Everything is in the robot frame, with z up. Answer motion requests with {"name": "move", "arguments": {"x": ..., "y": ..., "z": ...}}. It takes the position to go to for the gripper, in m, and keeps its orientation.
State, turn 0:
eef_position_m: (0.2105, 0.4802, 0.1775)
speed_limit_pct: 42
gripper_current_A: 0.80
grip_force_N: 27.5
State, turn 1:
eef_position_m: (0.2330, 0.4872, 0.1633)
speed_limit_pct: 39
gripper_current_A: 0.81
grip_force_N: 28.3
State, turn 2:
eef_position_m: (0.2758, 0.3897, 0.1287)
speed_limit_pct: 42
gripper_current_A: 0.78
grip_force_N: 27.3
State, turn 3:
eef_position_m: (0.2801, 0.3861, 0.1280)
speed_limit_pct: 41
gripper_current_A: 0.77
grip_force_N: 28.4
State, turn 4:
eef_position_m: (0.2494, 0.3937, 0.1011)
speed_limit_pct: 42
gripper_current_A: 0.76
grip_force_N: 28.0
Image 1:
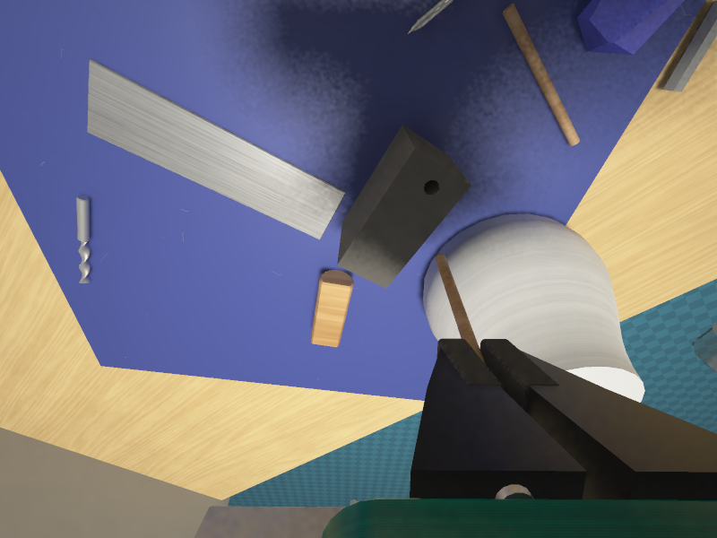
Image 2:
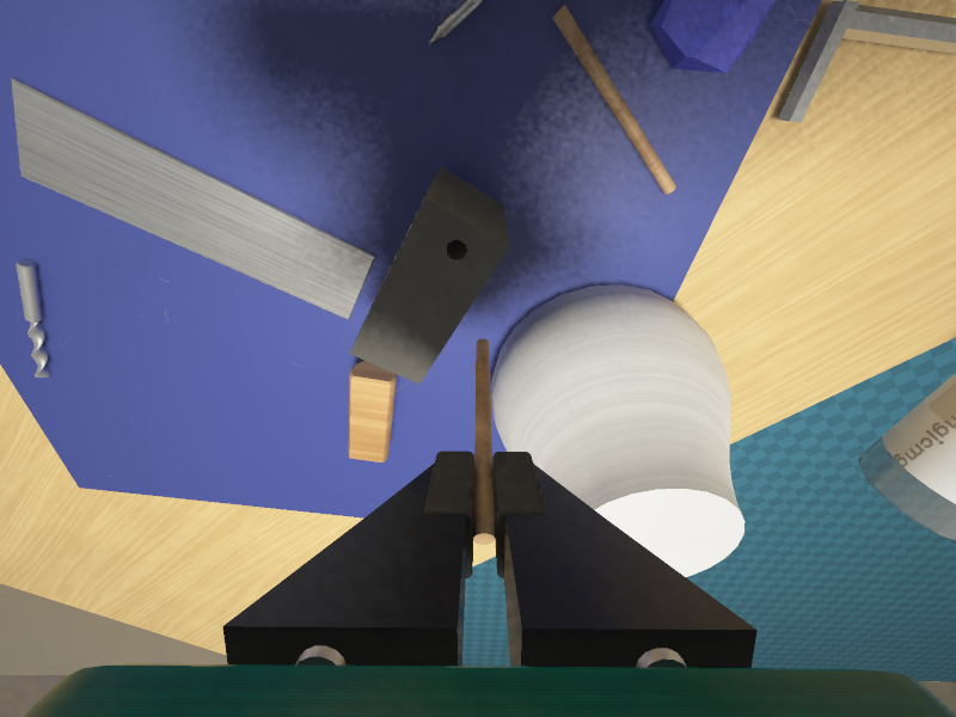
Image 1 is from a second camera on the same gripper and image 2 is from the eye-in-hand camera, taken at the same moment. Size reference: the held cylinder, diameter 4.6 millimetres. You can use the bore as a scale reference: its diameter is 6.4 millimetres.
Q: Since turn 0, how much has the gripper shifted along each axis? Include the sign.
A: (0.0389, -0.0865, -0.0764)
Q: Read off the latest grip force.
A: 28.0 N
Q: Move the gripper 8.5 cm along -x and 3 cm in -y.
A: {"name": "move", "arguments": {"x": 0.1644, "y": 0.3637, "z": 0.1011}}
